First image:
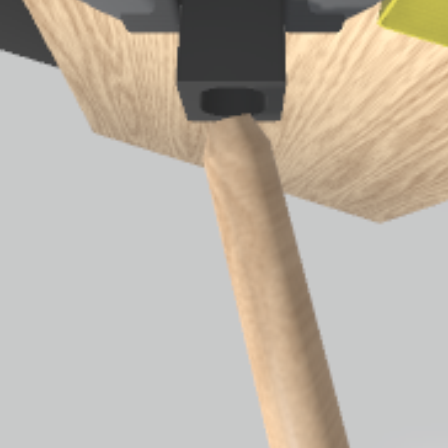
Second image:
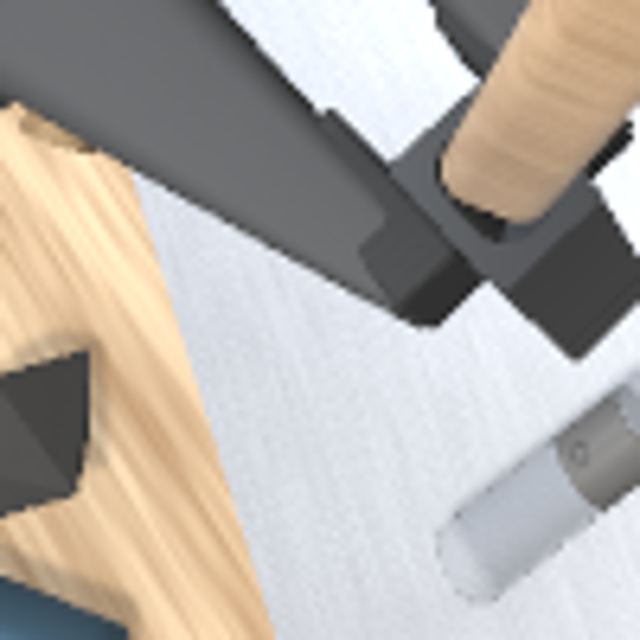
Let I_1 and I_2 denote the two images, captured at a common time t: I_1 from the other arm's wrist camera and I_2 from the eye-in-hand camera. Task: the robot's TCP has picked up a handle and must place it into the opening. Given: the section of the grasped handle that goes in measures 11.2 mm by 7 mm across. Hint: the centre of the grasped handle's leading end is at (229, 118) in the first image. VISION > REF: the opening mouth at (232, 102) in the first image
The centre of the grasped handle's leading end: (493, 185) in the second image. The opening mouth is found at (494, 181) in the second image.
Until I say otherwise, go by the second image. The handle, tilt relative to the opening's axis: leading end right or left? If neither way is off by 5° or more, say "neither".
Left
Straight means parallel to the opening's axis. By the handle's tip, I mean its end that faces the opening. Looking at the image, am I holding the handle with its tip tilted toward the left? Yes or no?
Yes
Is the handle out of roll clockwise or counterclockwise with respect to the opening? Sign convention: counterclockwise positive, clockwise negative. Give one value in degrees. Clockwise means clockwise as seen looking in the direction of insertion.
27
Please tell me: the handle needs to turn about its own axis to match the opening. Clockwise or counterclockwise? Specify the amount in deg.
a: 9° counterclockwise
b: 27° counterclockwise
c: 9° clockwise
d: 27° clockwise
d
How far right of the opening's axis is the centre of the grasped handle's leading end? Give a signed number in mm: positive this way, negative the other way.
0.3
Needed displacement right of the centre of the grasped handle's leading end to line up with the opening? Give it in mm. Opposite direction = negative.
-0.3
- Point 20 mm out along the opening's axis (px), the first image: (230, 273)
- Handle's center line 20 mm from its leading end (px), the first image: (270, 282)
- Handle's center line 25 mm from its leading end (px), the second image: (543, 115)
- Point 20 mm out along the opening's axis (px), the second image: (450, 126)
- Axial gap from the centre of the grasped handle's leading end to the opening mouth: 1.8 mm
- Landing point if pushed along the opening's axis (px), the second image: (497, 189)
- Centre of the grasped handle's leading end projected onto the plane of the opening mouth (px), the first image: (230, 104)
